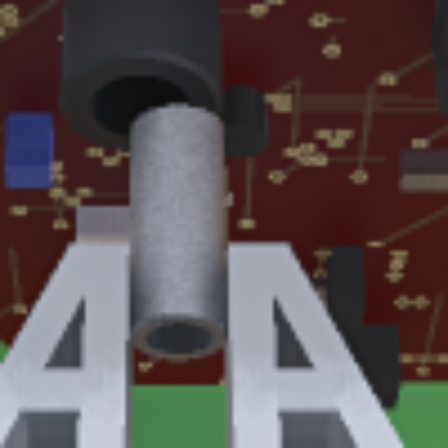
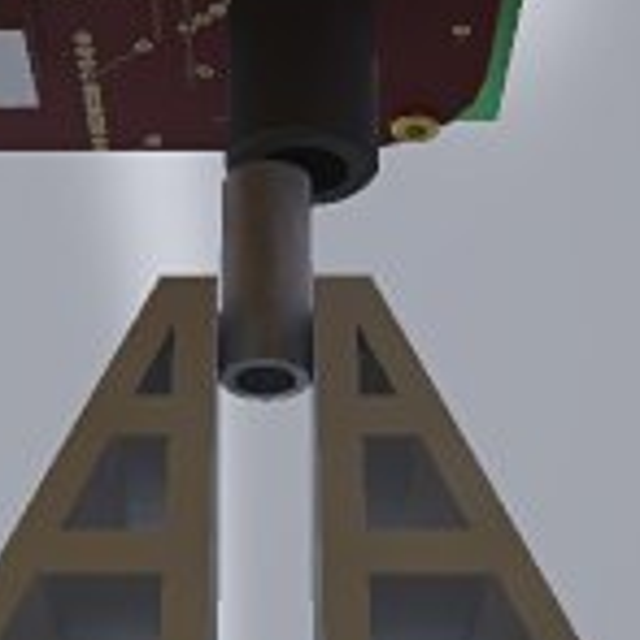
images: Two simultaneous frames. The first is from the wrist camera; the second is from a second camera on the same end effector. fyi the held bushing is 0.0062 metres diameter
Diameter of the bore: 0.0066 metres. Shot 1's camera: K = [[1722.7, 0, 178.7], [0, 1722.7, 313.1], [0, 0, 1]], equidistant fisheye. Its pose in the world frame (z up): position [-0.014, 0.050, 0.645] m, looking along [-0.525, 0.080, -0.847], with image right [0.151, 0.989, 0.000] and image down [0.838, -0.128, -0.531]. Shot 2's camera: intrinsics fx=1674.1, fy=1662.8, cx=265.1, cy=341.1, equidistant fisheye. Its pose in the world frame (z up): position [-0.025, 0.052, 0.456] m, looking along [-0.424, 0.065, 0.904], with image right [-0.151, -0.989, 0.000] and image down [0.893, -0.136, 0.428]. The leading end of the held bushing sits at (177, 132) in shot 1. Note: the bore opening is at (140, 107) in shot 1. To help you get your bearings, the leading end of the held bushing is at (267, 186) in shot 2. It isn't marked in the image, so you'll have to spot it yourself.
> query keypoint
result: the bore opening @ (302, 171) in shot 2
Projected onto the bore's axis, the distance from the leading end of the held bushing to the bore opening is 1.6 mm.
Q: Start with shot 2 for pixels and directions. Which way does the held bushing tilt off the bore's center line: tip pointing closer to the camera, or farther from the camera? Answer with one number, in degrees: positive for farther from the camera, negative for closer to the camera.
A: 4

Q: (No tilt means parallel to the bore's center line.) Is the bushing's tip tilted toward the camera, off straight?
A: No.
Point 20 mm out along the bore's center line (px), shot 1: (137, 368)
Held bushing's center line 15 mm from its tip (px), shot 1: (179, 334)
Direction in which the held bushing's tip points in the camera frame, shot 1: [-0.01, -0.88, 0.47]
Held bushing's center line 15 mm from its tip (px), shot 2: (265, 376)
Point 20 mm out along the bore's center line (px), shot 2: (304, 435)
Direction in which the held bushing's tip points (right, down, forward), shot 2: [0.01, -0.87, 0.49]
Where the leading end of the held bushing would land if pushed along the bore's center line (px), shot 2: (267, 166)
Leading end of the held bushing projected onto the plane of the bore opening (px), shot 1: (177, 113)

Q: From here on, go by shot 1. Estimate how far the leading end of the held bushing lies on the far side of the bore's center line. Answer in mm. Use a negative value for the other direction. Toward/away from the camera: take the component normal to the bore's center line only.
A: 0.6
